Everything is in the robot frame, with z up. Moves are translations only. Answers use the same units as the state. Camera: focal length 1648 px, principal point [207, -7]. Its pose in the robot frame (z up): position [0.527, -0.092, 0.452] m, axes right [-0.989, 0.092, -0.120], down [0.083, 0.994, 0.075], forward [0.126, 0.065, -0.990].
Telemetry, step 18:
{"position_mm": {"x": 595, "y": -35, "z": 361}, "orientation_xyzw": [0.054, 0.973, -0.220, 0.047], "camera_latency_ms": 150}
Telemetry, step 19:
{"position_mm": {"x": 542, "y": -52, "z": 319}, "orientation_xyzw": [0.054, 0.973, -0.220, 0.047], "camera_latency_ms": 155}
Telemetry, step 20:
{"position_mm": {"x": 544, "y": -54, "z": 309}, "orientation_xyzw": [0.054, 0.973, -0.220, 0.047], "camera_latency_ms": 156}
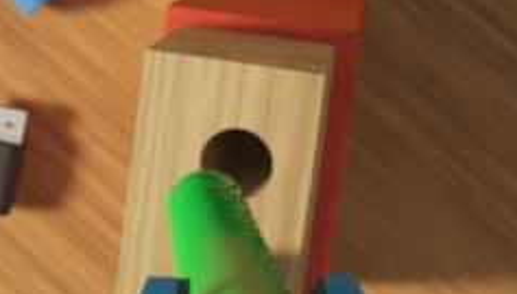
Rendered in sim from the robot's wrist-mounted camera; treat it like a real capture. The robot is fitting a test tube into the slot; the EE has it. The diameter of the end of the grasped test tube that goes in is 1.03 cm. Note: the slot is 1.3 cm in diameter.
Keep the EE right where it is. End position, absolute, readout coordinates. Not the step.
{"x": 544, "y": -54, "z": 309}
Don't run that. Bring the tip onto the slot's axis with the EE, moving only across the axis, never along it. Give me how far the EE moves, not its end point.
{"x": 4, "y": 7, "z": 0}
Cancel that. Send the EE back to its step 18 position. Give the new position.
{"x": 595, "y": -35, "z": 361}
